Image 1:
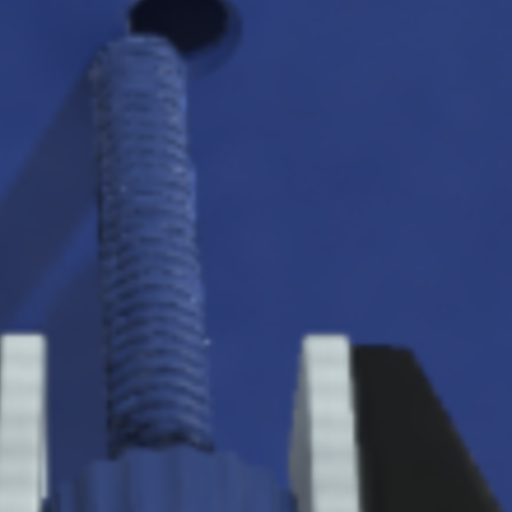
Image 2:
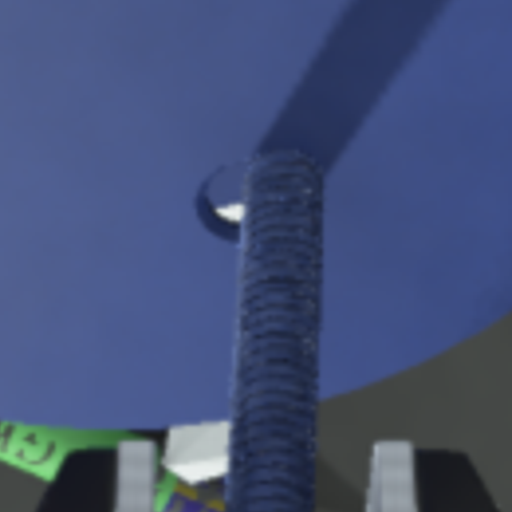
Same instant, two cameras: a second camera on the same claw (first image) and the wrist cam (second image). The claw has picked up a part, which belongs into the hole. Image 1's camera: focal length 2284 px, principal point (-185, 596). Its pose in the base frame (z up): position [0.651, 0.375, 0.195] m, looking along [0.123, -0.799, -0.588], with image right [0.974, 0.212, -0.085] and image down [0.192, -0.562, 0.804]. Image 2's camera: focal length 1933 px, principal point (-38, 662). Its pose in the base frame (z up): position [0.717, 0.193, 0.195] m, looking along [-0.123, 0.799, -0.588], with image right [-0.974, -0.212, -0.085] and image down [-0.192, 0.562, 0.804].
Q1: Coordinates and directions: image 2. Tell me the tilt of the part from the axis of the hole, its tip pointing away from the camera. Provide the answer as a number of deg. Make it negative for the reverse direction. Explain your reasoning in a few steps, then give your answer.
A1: If it were straight, the part would be seen about 40° from end-on
It's seen about 42° from end-on
Its back end leans 42 - 40 = 2° farther from the camera, so its tip points closer to the camera
Answer: -2
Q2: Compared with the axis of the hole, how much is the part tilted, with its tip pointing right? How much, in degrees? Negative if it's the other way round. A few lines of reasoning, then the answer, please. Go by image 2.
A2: Tip at (283, 177)
30 mm back along its center line: (269, 491)
If it were straight, that would be at (289, 481)
The difference has a component of 20.3 px left
At about 15.58 px/mm, that's 20.3 / 15.58 = 1.3 mm
Its back end leans asin(1.3 / 30) = 2° that way, so its tip points right
Answer: 2
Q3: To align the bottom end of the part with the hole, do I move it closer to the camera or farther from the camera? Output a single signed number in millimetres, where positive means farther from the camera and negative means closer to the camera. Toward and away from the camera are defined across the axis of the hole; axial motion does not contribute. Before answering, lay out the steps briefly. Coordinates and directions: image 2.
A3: Image 2: tip at (283, 177), hole at (249, 202)
Image 1: tip at (137, 68), hole at (177, 32)
Let g be the gap along the axis, d the offset away from image 2's camera, and s the offset to the right in image 2
s ≈ 2.6 mm
In image 2 it looks -1.7 mm out along the axis: 0.65 g + 0.76 d - 0.01 s = -1.7
In image 1 it looks 2.1 mm out along the axis: 0.64 g - 0.77 d = 2.1
Solving: g = 0.3 mm, d = -2.5 mm
Answer: 2.5
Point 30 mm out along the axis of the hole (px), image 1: (182, 390)
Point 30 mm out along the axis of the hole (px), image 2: (250, 504)
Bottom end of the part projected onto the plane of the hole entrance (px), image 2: (283, 174)
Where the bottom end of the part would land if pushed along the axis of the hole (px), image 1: (137, 65)
